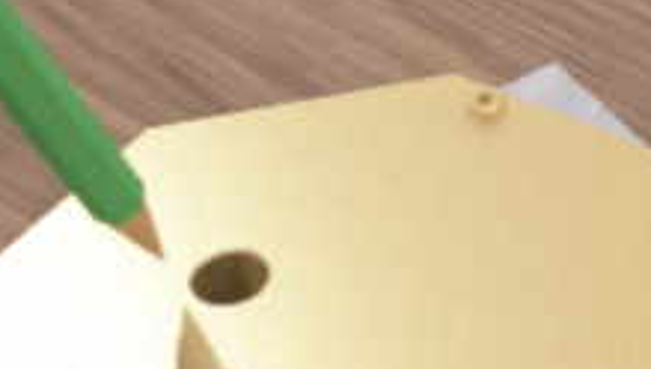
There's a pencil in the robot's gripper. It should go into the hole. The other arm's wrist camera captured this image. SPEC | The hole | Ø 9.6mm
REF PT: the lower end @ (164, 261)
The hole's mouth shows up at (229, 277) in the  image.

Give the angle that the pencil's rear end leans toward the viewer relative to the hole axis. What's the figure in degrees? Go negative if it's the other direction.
6
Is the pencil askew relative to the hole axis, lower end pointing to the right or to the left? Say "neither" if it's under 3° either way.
Right
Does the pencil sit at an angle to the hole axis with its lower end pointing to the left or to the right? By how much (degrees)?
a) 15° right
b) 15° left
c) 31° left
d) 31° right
a
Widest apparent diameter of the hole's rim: 80 px
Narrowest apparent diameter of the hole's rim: 53 px
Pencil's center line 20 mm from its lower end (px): (84, 158)
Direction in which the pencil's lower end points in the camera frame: [0.32, 0.48, 0.81]
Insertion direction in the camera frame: [0.10, 0.65, 0.75]
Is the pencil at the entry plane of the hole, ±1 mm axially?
No
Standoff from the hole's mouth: 4.1 mm
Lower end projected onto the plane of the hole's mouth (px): (172, 286)
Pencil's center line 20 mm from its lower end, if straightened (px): (126, 129)
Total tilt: 16°
